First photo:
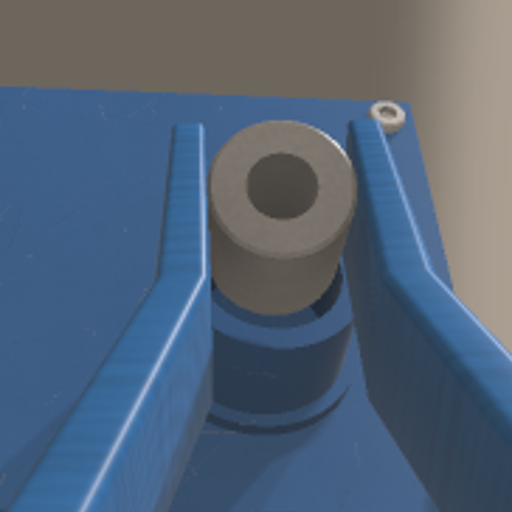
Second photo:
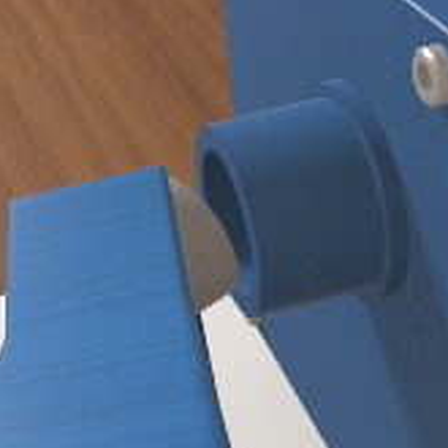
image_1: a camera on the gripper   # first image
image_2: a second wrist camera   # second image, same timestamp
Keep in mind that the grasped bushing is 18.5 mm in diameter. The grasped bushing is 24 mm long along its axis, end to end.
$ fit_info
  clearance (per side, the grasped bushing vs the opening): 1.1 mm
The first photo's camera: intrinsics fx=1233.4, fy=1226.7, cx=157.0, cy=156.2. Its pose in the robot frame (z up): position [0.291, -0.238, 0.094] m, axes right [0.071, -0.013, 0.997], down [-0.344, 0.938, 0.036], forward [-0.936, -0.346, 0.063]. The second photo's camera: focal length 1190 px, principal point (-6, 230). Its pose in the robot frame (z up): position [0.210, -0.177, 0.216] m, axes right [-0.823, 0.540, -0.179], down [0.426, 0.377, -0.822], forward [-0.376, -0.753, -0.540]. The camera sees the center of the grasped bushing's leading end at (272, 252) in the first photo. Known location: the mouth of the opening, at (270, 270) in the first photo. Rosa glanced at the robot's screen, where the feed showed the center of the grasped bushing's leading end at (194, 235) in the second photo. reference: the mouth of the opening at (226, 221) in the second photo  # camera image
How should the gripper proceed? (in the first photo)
Swing the grasped bushing's tail end 21.2° away from the camera, pivoting on its leading end. Then slide it straight in.
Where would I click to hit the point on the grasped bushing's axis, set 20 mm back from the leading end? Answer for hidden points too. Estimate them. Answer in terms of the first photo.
(280, 199)
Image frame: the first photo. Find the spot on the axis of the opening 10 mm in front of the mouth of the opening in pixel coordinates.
(280, 224)
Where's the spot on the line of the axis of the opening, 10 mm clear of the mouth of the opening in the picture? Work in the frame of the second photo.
(156, 239)
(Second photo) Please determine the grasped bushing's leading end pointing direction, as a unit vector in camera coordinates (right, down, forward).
[0.83, -0.49, 0.27]
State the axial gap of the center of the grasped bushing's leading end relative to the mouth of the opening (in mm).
4.8 mm
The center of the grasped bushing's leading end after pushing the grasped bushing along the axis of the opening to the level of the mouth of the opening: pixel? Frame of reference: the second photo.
(228, 227)
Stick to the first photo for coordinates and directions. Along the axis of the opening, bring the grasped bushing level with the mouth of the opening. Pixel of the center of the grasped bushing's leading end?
(267, 273)
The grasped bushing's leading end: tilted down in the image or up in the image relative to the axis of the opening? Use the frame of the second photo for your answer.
up
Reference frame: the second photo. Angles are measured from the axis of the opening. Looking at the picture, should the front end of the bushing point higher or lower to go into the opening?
lower
